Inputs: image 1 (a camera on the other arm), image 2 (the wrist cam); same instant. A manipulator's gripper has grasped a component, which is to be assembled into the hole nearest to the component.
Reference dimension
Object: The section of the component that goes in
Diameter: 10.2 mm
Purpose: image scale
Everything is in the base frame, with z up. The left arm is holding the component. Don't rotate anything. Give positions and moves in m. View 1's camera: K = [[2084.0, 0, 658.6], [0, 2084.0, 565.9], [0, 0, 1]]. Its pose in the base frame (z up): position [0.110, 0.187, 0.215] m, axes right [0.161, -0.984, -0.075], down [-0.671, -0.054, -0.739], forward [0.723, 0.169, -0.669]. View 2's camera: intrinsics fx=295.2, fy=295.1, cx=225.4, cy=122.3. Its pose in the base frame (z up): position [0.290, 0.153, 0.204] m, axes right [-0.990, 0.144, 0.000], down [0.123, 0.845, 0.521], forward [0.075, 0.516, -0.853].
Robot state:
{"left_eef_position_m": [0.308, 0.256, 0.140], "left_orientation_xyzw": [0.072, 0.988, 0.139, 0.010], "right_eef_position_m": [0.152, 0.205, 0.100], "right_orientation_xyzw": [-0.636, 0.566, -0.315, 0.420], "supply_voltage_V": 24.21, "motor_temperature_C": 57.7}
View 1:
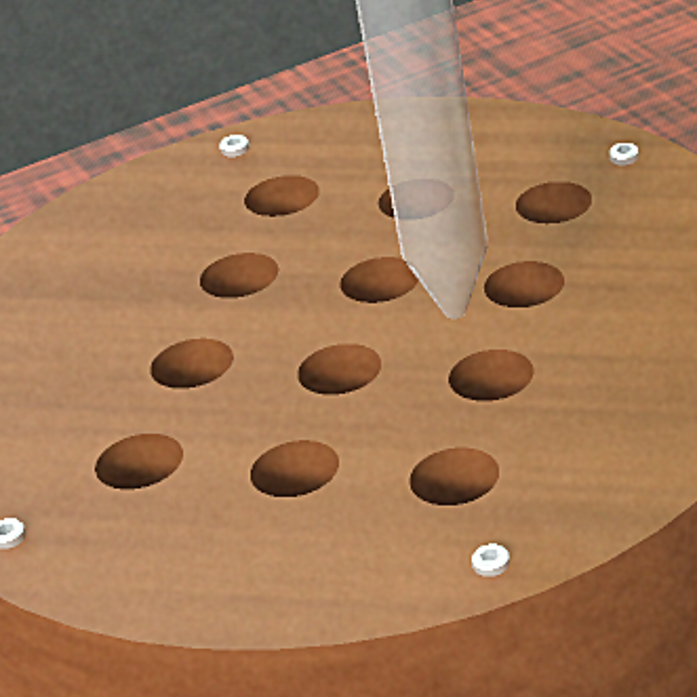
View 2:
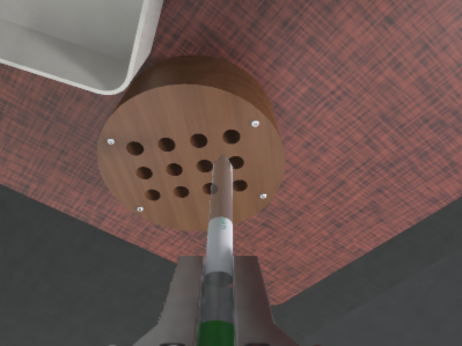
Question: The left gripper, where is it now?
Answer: [0.308, 0.256, 0.140]

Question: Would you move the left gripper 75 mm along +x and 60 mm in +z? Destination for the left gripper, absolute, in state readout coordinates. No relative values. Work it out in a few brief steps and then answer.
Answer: Now at [0.308, 0.256, 0.140]
Move by [0.075, 0.000, 0.060]
x: 0.308 + 0.075 = 0.383
y: 0.256 + 0.000 = 0.256
z: 0.140 + 0.060 = 0.200
Answer: [0.383, 0.256, 0.200]

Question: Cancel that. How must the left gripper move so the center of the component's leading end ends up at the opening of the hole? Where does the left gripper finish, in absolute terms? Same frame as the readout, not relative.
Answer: [0.303, 0.258, 0.119]

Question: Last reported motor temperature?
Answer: 57.7 C
